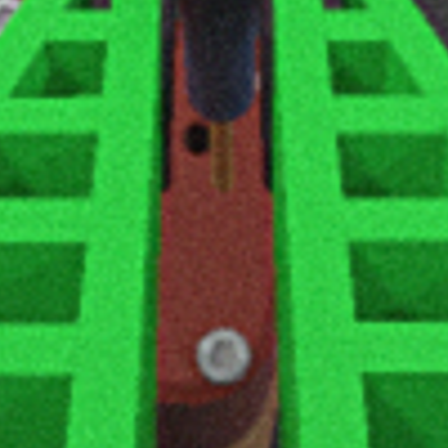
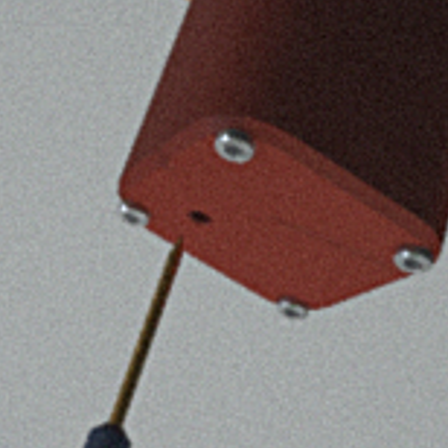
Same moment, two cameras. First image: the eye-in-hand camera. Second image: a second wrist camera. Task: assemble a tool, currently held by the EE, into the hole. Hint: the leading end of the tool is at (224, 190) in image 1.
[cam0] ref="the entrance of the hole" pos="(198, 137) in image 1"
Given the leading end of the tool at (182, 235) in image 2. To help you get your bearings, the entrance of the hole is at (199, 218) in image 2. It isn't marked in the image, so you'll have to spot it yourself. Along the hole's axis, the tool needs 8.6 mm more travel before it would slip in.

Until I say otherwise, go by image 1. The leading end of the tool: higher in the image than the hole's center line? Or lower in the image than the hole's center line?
Lower

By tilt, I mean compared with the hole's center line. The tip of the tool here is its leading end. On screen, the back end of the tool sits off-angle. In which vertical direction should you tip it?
Down

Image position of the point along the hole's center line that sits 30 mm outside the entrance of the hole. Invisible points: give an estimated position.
(195, 53)

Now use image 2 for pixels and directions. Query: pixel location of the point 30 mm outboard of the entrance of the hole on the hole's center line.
(139, 384)

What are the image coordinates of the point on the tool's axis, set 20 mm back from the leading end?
(140, 353)

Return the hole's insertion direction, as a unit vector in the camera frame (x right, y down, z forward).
[0.33, -0.86, 0.38]

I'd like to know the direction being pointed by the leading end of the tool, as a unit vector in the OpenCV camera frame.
[0.33, -0.88, 0.35]

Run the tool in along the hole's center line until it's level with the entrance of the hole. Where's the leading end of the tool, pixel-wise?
(199, 188)

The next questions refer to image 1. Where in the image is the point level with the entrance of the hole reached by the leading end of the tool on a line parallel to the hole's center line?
(223, 210)
